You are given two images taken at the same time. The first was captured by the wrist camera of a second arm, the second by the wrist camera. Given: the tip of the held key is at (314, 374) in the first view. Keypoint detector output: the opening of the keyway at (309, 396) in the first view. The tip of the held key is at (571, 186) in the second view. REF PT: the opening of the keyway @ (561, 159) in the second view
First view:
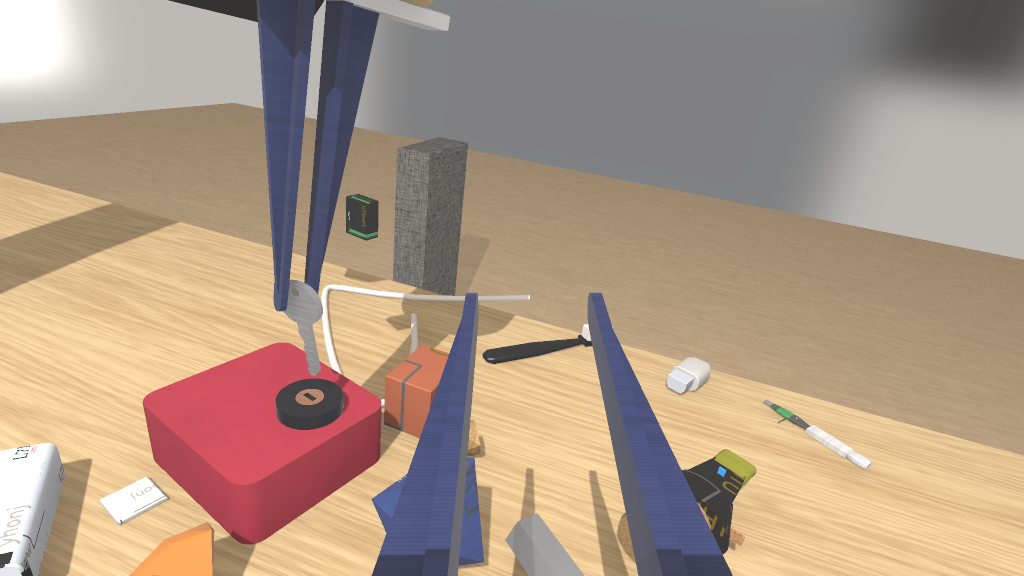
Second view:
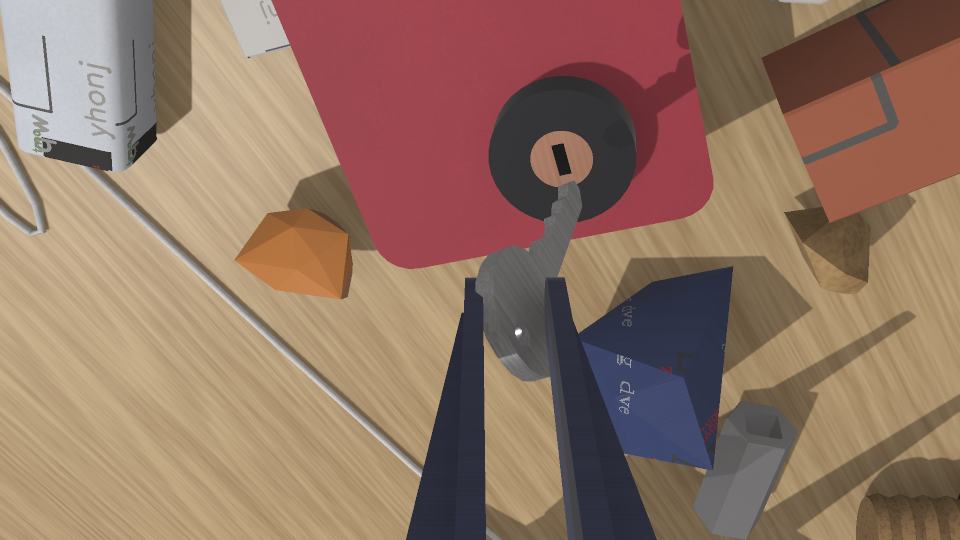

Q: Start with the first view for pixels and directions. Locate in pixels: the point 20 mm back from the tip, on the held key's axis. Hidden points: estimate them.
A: (307, 339)

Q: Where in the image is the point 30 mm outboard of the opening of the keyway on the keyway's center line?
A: (307, 341)

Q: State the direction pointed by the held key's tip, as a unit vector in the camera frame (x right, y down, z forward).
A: [-0.03, 0.85, 0.53]

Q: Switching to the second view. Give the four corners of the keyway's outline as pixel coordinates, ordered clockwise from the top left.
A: (551, 145), (563, 142), (571, 173), (559, 175)

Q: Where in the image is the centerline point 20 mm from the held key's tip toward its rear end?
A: (549, 244)

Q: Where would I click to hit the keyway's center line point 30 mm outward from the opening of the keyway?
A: (552, 237)

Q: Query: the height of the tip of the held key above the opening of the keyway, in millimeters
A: 12

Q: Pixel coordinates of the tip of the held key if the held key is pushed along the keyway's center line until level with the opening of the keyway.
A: (574, 159)

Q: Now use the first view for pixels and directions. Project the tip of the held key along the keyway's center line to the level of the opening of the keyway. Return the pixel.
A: (315, 394)

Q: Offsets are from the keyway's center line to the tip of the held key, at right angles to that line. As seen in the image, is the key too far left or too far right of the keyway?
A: Too far right

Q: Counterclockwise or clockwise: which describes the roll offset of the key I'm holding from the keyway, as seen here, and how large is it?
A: Counterclockwise, 15°.

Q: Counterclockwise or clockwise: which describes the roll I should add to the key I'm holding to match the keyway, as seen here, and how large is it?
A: Clockwise, 15°.

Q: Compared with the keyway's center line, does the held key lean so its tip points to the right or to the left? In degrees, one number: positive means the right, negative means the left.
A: 7

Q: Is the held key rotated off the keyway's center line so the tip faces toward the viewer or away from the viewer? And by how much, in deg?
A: 5° away

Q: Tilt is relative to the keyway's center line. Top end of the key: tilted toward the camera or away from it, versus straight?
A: Toward

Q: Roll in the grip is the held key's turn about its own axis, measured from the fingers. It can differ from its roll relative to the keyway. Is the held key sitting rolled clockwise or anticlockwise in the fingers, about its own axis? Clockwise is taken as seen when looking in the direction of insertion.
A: Anticlockwise

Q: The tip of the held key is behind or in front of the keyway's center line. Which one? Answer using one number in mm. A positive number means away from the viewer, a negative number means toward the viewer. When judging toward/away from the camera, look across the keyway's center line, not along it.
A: 1
